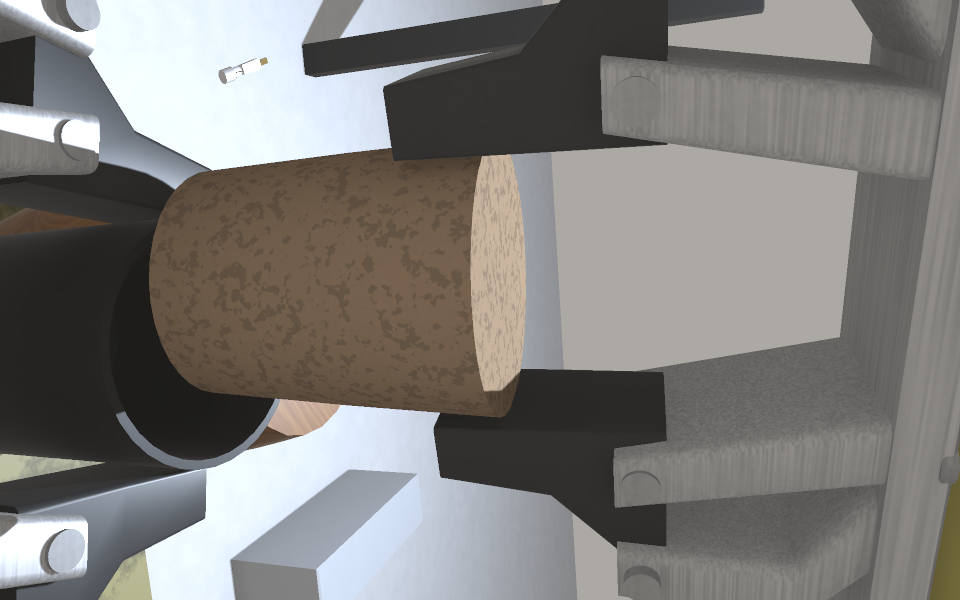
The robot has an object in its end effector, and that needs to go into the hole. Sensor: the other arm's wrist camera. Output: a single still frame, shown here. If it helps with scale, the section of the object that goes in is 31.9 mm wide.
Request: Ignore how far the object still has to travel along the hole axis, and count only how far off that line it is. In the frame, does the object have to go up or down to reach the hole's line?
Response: It has to go down in the frame.
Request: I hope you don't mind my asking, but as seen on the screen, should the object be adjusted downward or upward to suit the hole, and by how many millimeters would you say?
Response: Downward, 8.1 mm
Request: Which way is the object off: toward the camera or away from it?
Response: Toward the camera, 2.6 mm.
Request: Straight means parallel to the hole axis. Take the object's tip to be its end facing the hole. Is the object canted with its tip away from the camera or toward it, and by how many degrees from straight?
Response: Tip toward the camera, 11°
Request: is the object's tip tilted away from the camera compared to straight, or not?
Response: no
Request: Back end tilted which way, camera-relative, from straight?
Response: Away from the camera.
